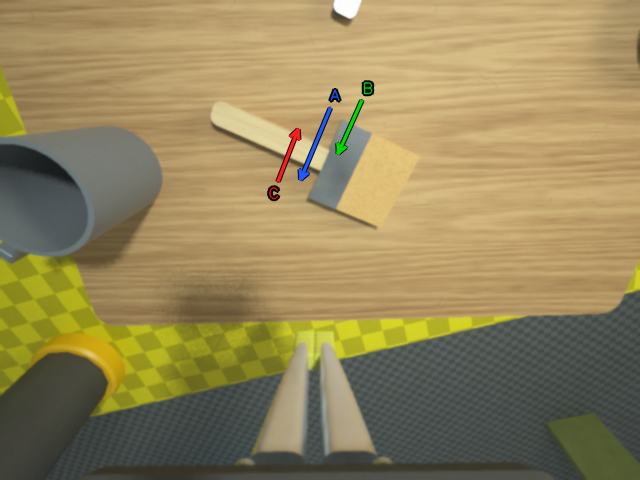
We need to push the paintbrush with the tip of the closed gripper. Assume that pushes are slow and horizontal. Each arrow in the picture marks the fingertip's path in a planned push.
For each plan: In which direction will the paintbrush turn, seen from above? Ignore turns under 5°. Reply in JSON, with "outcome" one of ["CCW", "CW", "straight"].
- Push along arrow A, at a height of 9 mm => {"outcome": "CCW"}
